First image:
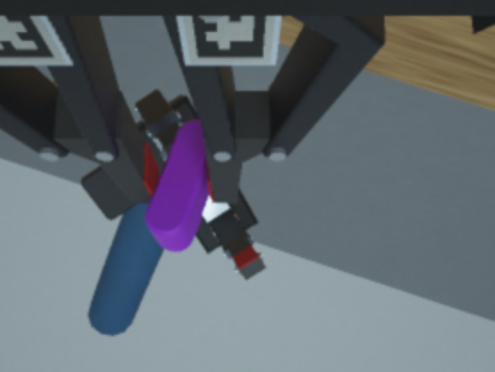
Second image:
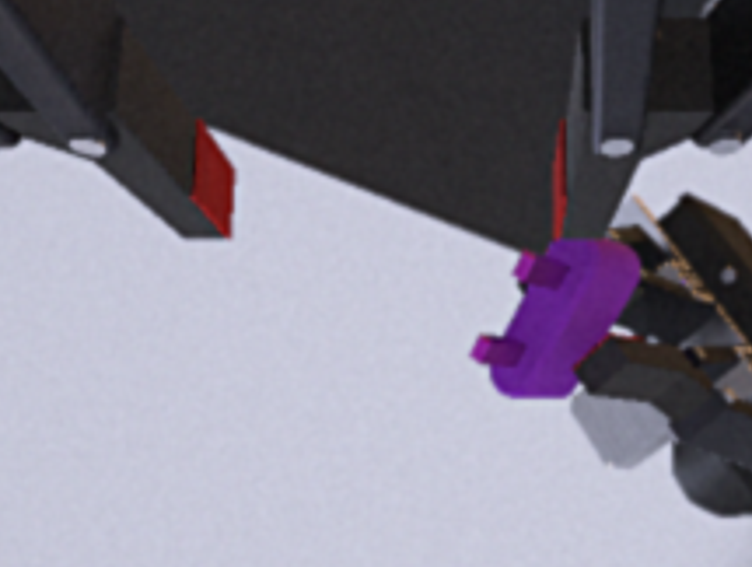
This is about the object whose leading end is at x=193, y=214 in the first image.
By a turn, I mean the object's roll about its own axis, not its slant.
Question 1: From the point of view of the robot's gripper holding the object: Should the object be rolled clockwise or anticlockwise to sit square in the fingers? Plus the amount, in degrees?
Anticlockwise, 19°
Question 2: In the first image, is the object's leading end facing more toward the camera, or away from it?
Away
